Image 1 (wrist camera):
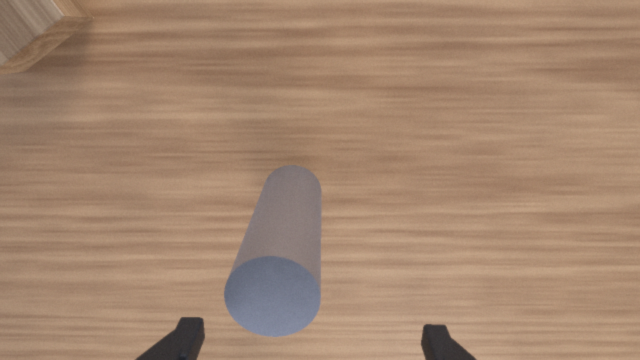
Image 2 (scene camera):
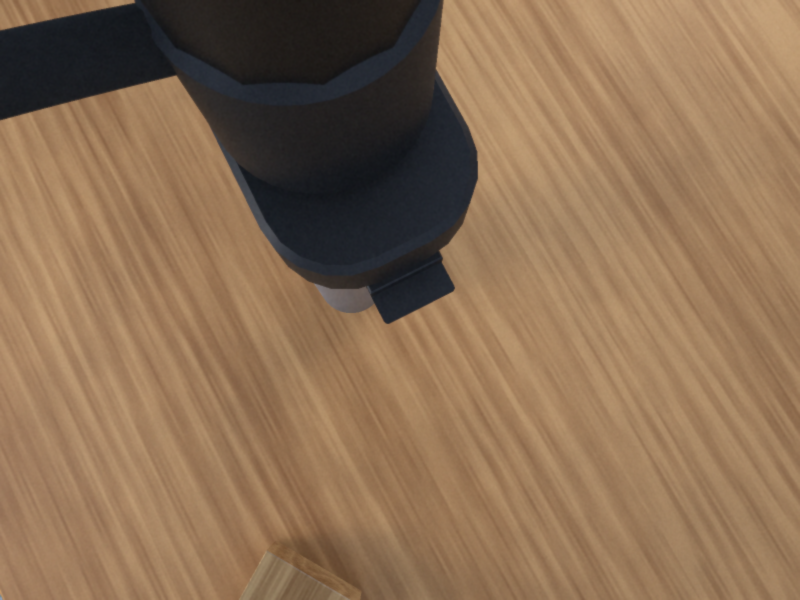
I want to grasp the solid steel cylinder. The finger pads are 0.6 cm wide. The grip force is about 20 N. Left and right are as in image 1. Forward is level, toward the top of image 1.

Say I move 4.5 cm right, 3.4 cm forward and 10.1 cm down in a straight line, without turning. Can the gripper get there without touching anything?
No
